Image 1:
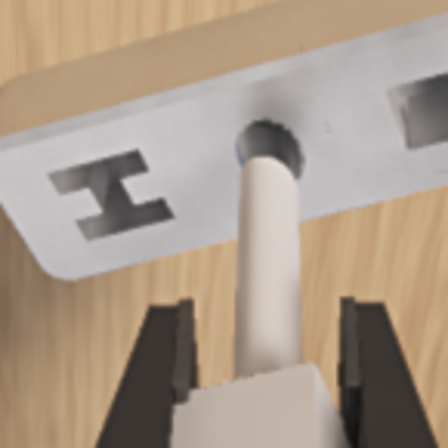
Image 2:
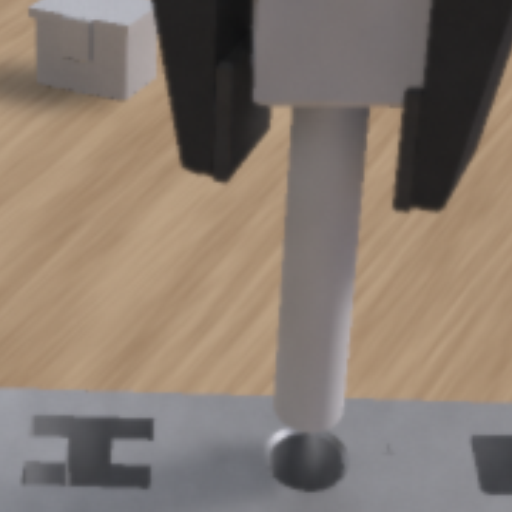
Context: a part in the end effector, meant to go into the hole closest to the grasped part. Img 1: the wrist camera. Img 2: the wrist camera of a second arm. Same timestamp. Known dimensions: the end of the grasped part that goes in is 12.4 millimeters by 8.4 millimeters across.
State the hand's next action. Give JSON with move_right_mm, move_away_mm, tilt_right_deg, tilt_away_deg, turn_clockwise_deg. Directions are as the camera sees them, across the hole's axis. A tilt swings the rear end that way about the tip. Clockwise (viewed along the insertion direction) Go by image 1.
{"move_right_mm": 0.3, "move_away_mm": -0.1, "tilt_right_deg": 0, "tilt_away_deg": 0, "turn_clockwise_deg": 0}

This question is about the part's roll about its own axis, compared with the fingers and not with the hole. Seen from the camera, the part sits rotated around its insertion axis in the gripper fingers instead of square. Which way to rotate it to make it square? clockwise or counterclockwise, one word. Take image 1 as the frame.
clockwise

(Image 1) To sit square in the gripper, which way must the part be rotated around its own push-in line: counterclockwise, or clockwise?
It must be rotated clockwise, by 18 degrees.
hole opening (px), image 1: (270, 154)
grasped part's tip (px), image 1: (268, 187)
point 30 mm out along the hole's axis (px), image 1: (270, 296)
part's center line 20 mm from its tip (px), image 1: (268, 284)
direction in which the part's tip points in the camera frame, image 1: [-0.02, -0.58, 0.82]
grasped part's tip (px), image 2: (308, 405)
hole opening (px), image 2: (306, 457)
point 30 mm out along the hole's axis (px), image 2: (323, 240)
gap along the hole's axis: 7.7 mm
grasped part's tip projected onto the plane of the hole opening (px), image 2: (304, 457)
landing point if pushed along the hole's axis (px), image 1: (268, 154)

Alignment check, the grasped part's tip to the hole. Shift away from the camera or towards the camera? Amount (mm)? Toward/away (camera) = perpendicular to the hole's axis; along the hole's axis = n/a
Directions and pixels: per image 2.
0.0 mm

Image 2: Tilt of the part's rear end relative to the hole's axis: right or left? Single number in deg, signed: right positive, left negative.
0
